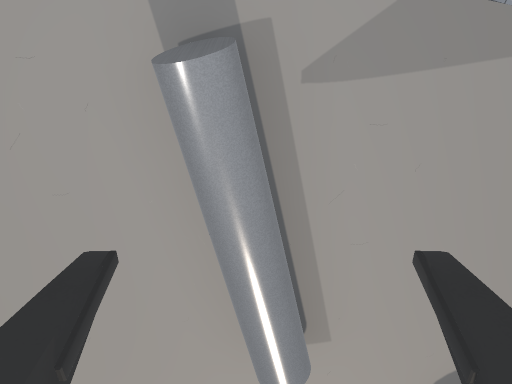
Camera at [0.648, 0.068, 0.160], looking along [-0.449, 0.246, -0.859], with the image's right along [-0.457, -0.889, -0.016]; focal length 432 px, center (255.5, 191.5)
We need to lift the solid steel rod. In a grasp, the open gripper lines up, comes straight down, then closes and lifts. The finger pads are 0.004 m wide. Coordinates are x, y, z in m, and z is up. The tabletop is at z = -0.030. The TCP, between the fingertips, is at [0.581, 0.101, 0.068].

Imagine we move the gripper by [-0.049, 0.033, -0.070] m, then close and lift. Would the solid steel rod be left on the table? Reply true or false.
true

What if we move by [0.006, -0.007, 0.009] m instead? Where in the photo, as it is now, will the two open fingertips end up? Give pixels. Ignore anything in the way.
[116, 253] and [446, 253]

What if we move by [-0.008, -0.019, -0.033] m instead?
[207, 188] and [447, 188]

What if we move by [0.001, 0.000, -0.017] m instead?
[132, 218] and [395, 217]

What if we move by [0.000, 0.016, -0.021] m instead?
[97, 231] and [345, 231]

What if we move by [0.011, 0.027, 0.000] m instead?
[14, 261] and [304, 261]

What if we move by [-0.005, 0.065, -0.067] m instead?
[50, 217] and [228, 217]

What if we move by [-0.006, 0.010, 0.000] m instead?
[101, 282] and [383, 283]
